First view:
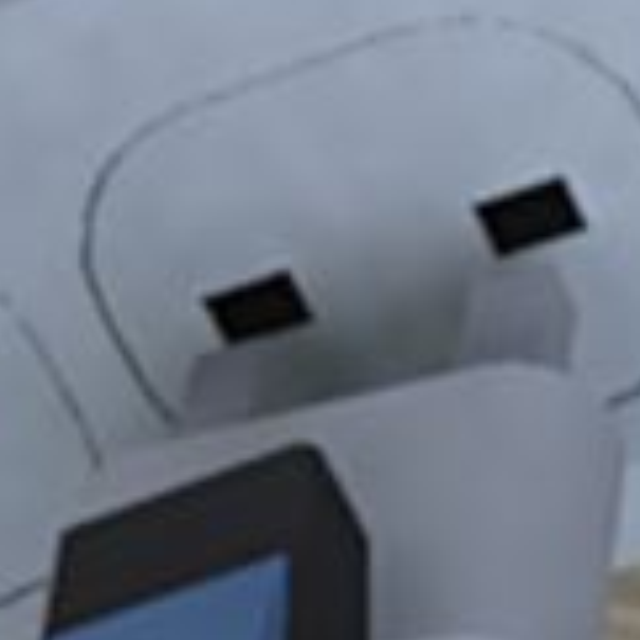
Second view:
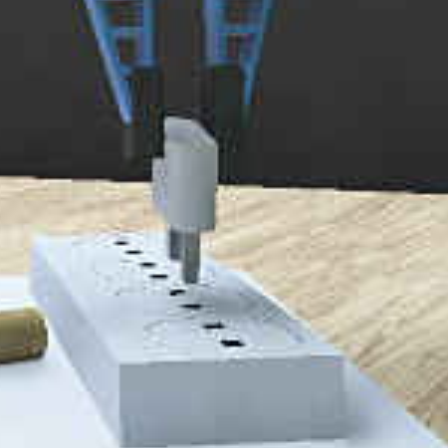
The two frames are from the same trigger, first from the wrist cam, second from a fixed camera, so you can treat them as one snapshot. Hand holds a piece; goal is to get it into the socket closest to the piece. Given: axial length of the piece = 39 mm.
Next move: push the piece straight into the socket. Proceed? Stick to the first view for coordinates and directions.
Not yet. Swing the piece's tail end 6° to the right and 4° nearer to the camera, pivoting on its leading end. Shift the piece 0.5 mm further from the camera. Then guide it straight in.
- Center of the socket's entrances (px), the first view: (392, 263)
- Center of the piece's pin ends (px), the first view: (383, 327)
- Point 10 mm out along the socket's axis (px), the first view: (384, 349)
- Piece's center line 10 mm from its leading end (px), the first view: (358, 426)
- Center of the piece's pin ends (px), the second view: (181, 269)
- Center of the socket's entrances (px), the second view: (184, 299)
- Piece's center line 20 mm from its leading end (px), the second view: (183, 198)
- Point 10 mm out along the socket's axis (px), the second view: (183, 263)
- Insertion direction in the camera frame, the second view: [0.01, 1.00, -0.05]
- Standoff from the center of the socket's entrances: 8.3 mm
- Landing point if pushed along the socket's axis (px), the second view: (182, 299)
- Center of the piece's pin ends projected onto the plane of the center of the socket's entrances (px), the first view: (390, 258)
